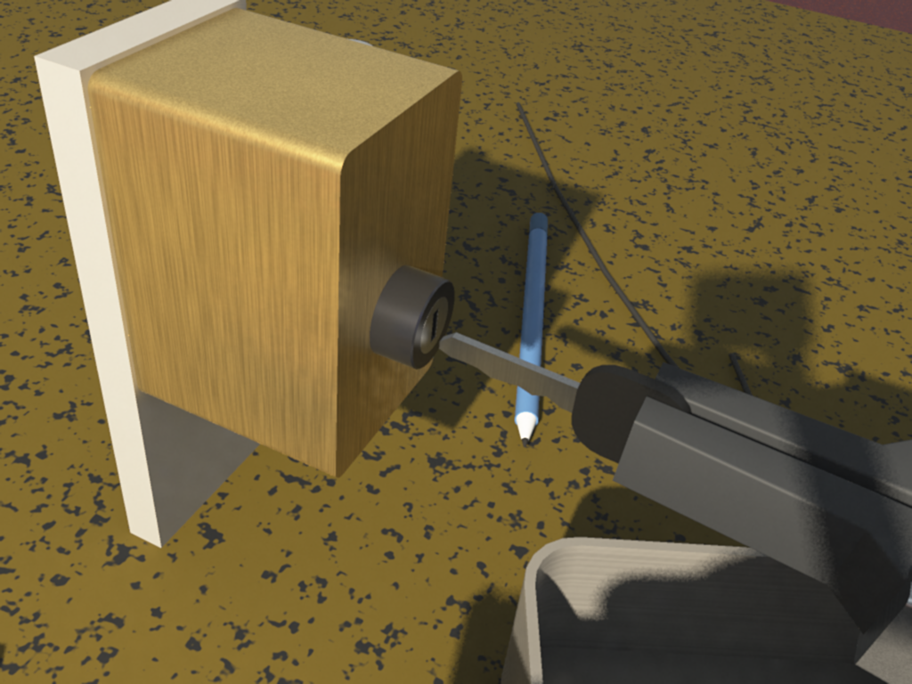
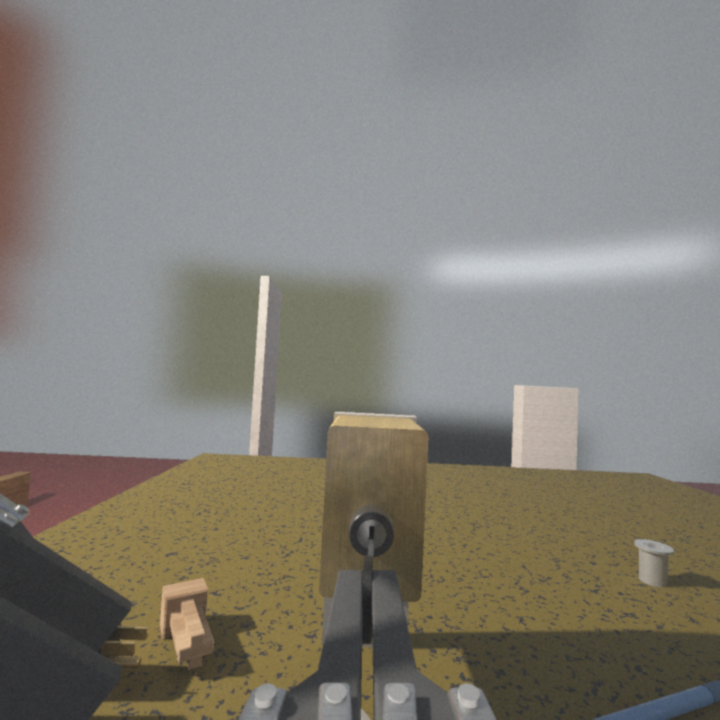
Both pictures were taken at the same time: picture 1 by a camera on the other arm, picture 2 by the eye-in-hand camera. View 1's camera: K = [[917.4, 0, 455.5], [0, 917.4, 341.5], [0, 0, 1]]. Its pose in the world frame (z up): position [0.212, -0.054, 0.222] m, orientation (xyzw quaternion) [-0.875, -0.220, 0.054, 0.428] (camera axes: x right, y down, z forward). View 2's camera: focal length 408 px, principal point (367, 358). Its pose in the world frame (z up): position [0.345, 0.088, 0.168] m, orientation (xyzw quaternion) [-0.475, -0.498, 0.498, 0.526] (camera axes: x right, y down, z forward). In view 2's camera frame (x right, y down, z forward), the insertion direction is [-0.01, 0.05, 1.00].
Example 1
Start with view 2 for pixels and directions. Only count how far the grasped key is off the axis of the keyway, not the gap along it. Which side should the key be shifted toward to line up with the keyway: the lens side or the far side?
the lens side

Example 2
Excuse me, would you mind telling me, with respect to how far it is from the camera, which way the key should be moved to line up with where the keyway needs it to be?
Nearer the camera

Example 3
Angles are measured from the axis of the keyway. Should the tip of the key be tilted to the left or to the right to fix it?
The tip should be tilted to the left.

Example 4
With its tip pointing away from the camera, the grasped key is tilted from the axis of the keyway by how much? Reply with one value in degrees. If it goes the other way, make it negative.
0

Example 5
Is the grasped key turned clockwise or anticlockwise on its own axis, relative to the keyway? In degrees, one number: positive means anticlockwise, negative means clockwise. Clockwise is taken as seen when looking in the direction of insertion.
3
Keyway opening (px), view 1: (434, 325)
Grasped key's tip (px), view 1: (441, 342)
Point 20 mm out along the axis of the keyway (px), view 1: (515, 355)
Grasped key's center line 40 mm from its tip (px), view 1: (604, 410)
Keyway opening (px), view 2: (371, 534)
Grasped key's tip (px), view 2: (371, 545)
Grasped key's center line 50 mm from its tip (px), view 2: (367, 603)
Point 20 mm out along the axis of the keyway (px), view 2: (372, 552)
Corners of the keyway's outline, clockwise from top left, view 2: (369, 525), (374, 525), (373, 543), (368, 543)
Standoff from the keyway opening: 2.1 mm
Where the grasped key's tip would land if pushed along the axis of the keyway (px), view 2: (371, 543)
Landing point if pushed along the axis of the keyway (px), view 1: (433, 339)

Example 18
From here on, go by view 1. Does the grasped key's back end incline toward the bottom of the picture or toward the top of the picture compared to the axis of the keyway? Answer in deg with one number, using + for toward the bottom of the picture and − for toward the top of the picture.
2

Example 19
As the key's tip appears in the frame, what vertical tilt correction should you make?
Tip tilted down
